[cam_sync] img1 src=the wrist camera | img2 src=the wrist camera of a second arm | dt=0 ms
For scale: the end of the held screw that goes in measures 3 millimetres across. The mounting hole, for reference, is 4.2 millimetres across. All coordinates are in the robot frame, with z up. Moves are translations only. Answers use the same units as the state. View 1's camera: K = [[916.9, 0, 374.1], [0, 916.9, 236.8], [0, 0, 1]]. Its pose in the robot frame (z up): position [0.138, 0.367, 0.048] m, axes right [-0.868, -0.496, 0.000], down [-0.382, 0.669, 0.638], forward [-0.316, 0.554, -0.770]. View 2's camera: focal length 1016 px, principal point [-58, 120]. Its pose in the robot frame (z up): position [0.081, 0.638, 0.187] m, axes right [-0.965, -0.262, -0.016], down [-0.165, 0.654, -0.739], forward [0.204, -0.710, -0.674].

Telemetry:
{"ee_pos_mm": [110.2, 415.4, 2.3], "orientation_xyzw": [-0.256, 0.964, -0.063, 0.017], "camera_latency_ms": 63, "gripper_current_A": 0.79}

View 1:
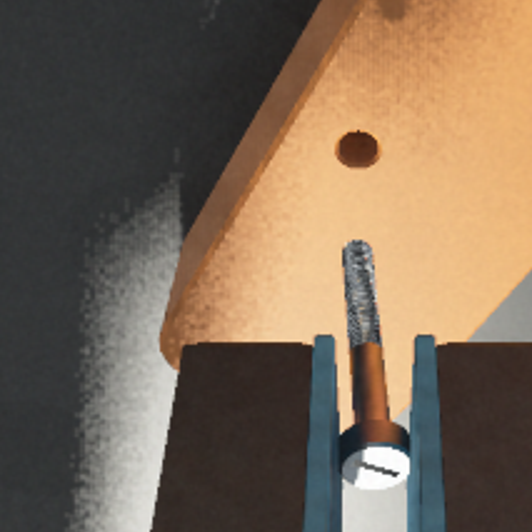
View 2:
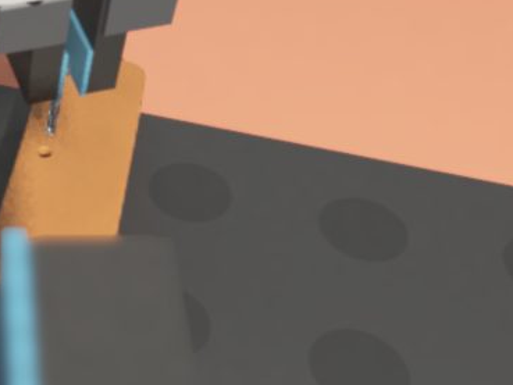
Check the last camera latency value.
63 ms
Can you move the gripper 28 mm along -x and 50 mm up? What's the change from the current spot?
[-28.0, 0.0, 50.0]
